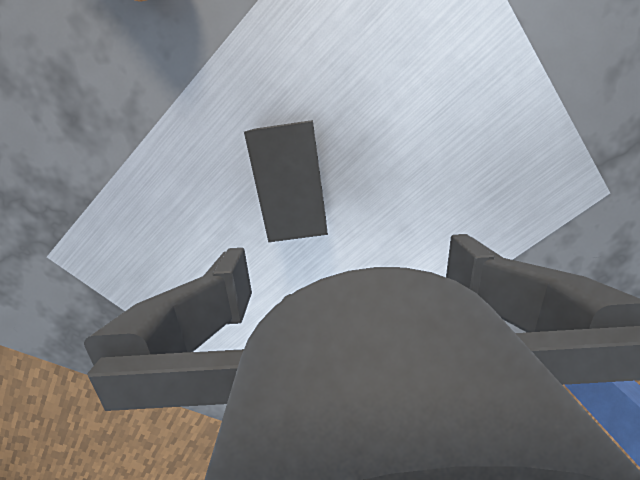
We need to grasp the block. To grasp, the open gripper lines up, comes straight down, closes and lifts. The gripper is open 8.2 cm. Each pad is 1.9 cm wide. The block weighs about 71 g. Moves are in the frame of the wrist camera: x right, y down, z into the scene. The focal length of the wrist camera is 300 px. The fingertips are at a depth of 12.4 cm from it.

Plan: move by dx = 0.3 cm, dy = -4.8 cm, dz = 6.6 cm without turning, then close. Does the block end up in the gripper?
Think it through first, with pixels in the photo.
Open fingertips: (278, 184) and (408, 176)
Their height above the table: 1.6 cm
Way in: a finger hits the block at (267, 208).
Answer: No.
